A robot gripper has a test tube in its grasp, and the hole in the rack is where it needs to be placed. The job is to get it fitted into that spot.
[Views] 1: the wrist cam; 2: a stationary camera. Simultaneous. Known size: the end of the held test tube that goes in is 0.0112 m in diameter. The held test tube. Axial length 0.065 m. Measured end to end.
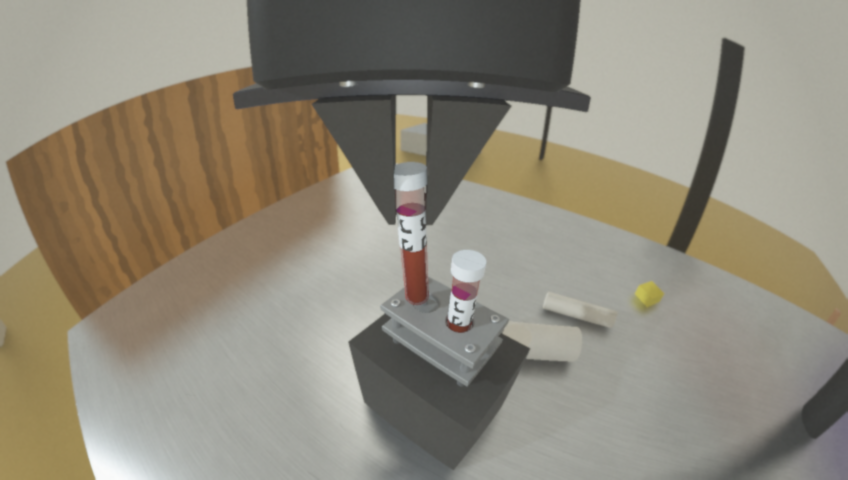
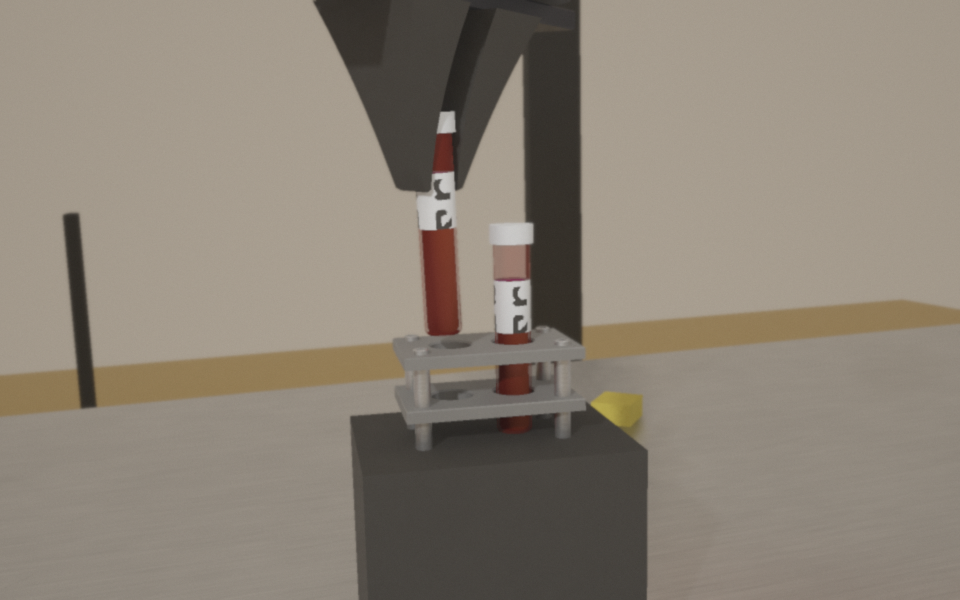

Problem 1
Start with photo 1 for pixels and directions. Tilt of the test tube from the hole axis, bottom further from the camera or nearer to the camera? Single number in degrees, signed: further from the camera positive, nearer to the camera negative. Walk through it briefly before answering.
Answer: If it were straight, the test tube would be seen about 46° from end-on
It's seen about 45° from end-on
Its upper end leans 46 - 45 = 1° nearer to the camera, so its bottom points further from the camera
Answer: 1
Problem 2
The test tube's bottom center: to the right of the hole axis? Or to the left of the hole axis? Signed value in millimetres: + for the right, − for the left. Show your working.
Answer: Bottom at (417, 297), hole at (426, 302)
Gap along the axis ≈ 4.7 mm
Pushed straight in, it lands at (417, 304)
Its miss has a component of 9.6 px to the left
Scale that way ≈ 2.05 px/mm
Offset = 9.6 / 2.05 = 4.7 mm
Answer: -4.7
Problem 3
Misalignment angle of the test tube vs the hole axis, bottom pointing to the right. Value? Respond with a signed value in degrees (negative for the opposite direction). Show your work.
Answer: Bottom at (417, 297)
50 mm back along its center line: (410, 204)
If it were straight, that would be at (419, 202)
The difference has a component of 8.7 px to the left
At about 2.62 px/mm, that's 8.7 / 2.62 = 3.3 mm
Its upper end leans asin(3.3 / 50) = 4° that way, so its bottom points to the right
Answer: 4
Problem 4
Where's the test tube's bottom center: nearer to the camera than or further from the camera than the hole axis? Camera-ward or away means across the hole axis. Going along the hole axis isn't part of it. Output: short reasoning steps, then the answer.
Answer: Photo 1: bottom at (417, 297), hole at (426, 302)
Photo 2: bottom at (443, 332), hole at (450, 344)
Let g be the gap along the axis, d the offset away from photo 1's camera, and s the offset to the right in photo 1
s ≈ -4.7 mm
In photo 1 it looks 2.1 mm out along the axis: 0.71 g + 0.71 d + 0.02 s = 2.1
In photo 2 it looks 3.7 mm out along the axis: 0.98 g + 0.13 d + 0.14 s = 3.7
Solving: g = 4.7 mm, d = -1.6 mm
Answer: Nearer
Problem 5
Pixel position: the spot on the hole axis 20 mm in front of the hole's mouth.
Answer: (428, 271)
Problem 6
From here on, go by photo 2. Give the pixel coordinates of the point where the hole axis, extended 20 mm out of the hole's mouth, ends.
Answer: (449, 279)
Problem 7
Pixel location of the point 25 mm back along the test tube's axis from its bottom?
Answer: (438, 250)
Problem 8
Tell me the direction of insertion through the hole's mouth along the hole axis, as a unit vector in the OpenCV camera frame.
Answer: [0.02, 0.99, 0.15]
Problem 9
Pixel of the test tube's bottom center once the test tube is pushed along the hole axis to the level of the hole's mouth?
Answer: (444, 347)
